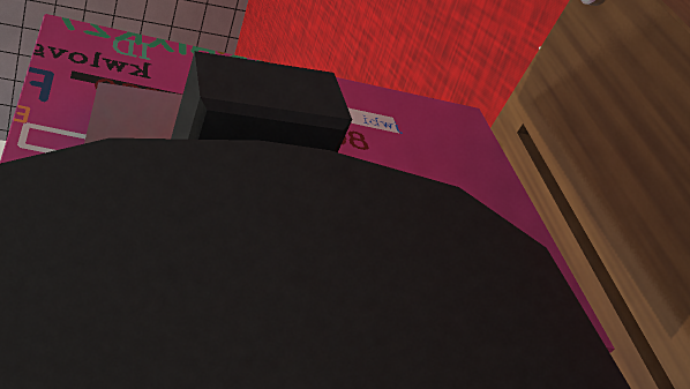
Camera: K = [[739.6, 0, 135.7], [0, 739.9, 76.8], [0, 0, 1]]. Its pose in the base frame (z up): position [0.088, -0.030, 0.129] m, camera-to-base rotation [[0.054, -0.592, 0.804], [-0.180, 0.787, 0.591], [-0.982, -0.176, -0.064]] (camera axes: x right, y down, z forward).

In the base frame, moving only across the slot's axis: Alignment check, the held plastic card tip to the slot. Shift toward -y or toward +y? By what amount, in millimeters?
0 mm
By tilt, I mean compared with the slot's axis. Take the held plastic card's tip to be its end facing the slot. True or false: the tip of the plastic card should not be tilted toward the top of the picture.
False
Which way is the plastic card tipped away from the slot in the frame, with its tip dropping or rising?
dropping
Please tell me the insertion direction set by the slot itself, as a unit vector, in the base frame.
[0.00, 0.00, -1.00]
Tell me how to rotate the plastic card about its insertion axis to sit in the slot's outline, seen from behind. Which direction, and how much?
Clockwise, 2 degrees
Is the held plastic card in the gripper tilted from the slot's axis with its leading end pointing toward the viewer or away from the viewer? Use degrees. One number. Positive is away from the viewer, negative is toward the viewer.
2
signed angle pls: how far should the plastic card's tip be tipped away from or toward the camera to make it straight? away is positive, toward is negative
-2°
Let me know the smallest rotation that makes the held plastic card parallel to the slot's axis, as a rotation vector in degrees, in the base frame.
[-2, 0, 0]
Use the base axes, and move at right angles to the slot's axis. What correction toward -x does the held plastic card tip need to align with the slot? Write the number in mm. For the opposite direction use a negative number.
5
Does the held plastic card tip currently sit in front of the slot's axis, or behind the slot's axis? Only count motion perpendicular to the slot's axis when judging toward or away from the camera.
behind
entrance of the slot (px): (583, 240)
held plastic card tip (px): (534, 208)
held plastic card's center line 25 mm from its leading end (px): (390, 179)
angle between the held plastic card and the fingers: 93°
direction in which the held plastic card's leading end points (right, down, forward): [0.97, 0.21, 0.09]
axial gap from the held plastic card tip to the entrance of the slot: 6 mm
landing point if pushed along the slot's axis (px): (569, 214)
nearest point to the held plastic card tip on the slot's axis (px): (546, 234)
